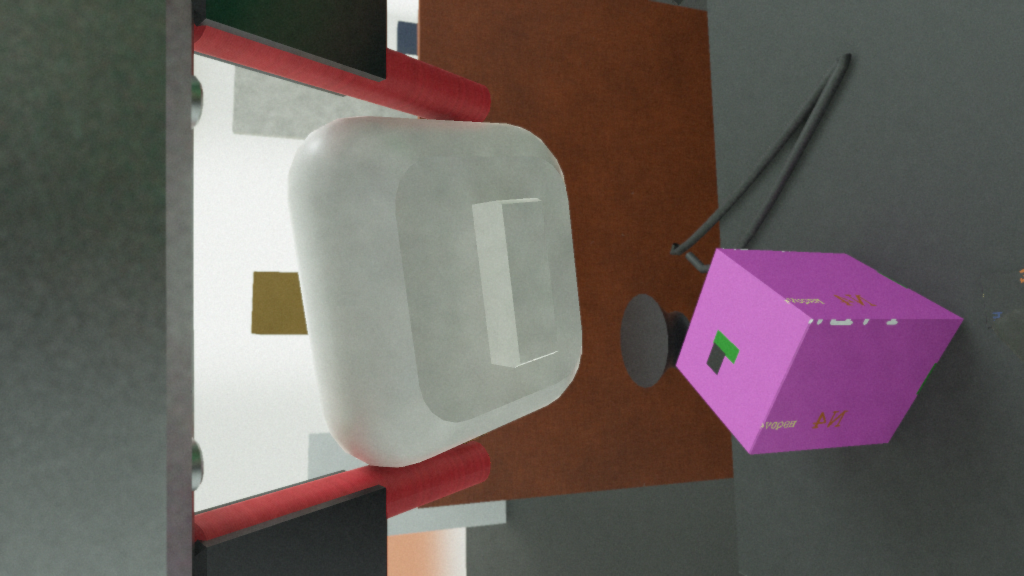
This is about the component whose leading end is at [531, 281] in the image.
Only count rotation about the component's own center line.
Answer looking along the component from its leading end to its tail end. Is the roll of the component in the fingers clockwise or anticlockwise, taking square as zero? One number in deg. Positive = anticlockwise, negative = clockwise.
9

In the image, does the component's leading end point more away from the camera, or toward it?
toward
